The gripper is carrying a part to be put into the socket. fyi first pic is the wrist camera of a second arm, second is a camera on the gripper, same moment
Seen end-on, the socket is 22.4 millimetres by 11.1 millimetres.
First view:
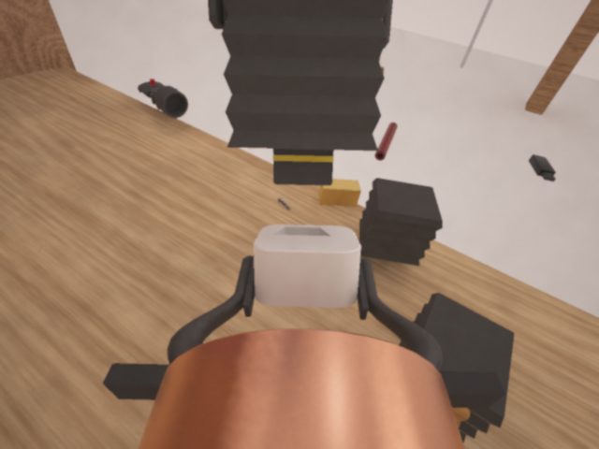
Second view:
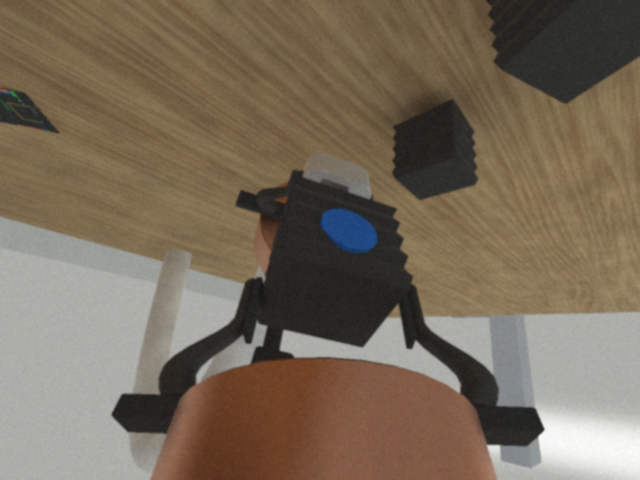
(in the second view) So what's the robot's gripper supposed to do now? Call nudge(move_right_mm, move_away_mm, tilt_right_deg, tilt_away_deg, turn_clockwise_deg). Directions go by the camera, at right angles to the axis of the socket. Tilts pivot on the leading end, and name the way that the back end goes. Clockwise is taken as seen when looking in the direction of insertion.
nudge(0.1, 0.0, 0, 0, 0)
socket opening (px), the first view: (302, 231)
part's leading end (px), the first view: (303, 183)
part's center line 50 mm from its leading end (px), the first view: (305, 36)
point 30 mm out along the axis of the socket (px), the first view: (303, 154)
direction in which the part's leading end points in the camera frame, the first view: [-0.02, 0.96, 0.27]
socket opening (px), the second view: (332, 191)
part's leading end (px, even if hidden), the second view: (331, 211)
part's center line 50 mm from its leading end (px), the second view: (329, 287)
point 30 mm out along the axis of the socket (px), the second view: (331, 224)
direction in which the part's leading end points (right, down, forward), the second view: [0.03, -0.64, 0.76]
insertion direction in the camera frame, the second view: [0.03, -0.64, 0.76]
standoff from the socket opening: 19.3 mm
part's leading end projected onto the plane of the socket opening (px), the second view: (332, 191)
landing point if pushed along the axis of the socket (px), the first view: (302, 231)
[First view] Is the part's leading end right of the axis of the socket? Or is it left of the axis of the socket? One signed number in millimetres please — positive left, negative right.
0.1
